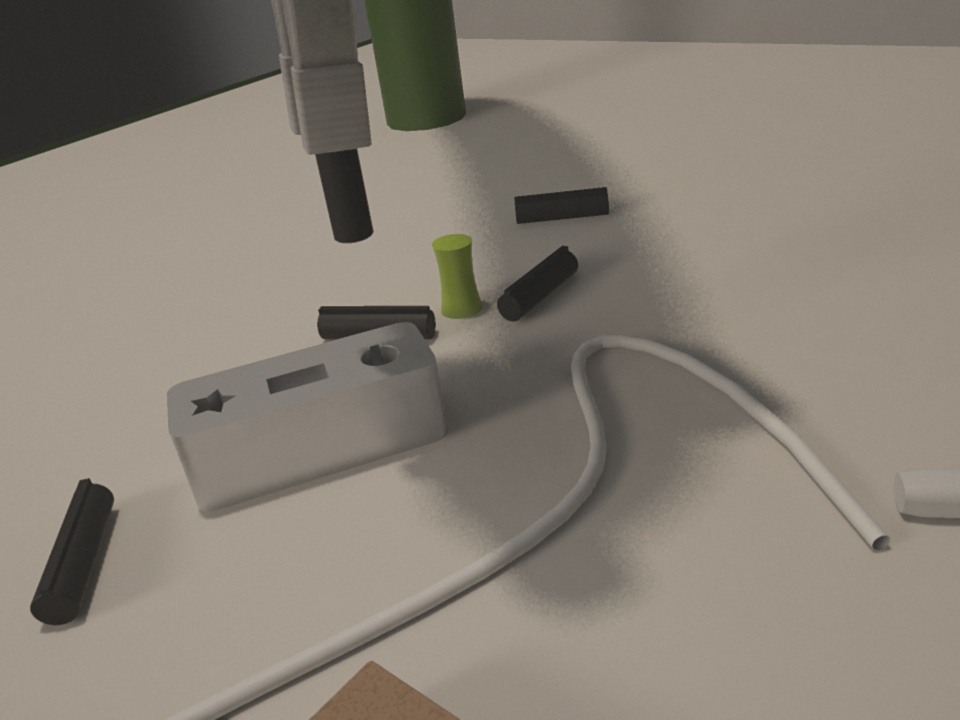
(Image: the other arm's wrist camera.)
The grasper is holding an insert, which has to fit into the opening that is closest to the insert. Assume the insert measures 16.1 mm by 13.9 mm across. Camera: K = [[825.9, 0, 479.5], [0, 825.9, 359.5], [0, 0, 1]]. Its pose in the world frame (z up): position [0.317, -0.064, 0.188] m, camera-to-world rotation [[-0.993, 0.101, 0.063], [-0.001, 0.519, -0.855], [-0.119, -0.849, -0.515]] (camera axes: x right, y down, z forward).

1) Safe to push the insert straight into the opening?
Yes. It's lined up and straight, so guide it straight in.

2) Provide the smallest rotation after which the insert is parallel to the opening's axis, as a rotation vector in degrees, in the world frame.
[0, 0, 0]
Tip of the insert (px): x=354, y=235
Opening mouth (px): x=379, y=355
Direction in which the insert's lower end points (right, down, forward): [0.12, 0.85, 0.52]
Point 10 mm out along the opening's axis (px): x=374, y=332
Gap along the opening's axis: 49 mm
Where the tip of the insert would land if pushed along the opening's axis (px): x=379, y=355
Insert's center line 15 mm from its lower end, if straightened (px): x=345, y=194
